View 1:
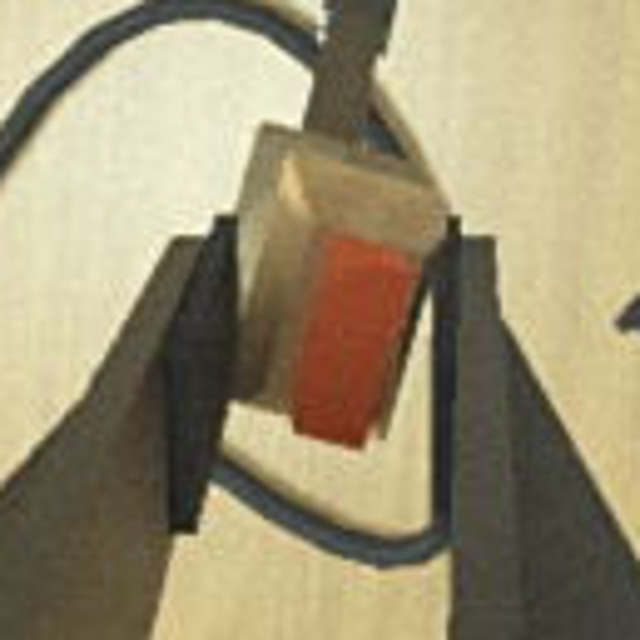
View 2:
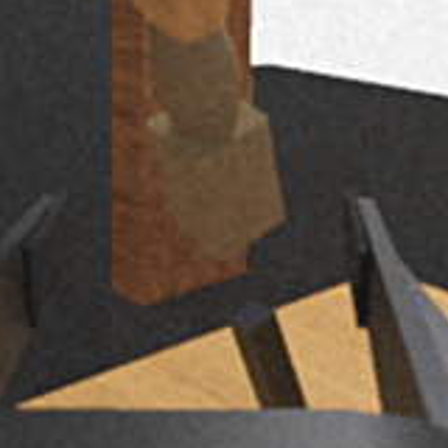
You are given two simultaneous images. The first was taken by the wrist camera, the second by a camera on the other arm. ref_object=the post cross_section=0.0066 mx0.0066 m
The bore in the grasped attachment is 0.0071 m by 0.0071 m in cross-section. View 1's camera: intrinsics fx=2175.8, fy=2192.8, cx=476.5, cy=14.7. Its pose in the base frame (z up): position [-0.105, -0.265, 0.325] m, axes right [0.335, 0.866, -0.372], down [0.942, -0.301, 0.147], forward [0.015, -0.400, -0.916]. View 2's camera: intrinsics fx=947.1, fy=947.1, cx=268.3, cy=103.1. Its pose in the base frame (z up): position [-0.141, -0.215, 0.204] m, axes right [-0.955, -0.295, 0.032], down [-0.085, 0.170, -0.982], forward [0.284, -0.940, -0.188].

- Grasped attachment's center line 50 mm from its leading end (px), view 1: [333, 282]
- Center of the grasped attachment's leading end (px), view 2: [228, 219]
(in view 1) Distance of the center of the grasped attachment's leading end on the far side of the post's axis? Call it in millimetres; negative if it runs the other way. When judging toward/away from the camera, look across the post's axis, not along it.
-4.2
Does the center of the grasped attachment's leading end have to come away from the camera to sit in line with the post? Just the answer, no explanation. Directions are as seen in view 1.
Yes
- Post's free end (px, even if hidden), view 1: [321, 178]
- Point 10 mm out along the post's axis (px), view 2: [235, 271]
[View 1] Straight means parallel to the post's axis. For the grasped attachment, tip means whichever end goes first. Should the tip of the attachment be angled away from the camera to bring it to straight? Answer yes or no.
no
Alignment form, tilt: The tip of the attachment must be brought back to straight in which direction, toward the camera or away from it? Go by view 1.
The tip must be brought back 16° toward the camera.
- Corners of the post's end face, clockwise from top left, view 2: [227, 319], [253, 299], [275, 311], [248, 331]
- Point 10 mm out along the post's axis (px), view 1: [314, 212]
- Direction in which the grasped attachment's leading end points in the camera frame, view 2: [0.13, 0.78, 0.62]
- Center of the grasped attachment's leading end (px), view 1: [314, 217]
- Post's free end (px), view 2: [251, 315]
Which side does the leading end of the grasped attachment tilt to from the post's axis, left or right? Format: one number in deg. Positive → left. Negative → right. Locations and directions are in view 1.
+3
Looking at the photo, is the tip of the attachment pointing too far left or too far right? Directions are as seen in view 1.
It's pointing too far left.
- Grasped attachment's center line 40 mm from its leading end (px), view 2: [185, 26]
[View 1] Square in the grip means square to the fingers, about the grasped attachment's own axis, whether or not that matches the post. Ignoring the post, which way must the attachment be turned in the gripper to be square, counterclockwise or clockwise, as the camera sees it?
It must be turned counterclockwise in the gripper.
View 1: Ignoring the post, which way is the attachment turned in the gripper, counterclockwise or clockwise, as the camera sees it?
It's turned clockwise in the gripper.
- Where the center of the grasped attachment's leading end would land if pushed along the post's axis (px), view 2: [264, 323]
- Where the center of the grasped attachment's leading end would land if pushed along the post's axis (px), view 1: [331, 139]
